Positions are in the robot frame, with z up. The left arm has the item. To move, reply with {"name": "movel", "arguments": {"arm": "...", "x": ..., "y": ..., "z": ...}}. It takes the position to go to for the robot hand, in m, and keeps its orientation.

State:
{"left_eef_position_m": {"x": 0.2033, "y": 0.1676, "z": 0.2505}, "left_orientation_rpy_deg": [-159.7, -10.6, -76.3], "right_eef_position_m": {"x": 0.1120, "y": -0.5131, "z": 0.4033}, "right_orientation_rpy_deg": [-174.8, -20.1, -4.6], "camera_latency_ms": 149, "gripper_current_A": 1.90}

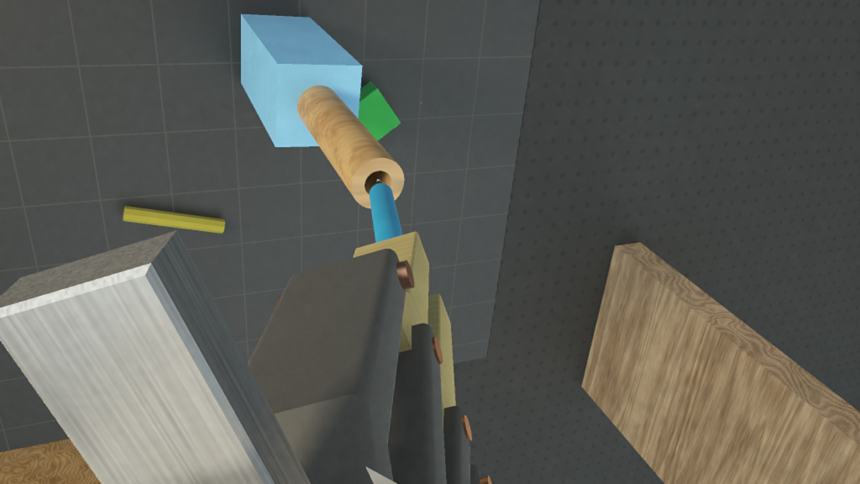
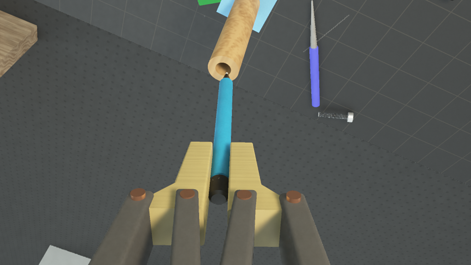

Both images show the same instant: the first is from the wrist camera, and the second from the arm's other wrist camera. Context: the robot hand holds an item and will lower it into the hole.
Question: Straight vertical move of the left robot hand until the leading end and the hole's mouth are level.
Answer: {"name": "movel", "arguments": {"arm": "left", "x": 0.2033, "y": 0.1676, "z": 0.2476}}
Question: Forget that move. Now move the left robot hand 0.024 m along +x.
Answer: {"name": "movel", "arguments": {"arm": "left", "x": 0.2273, "y": 0.1676, "z": 0.2505}}
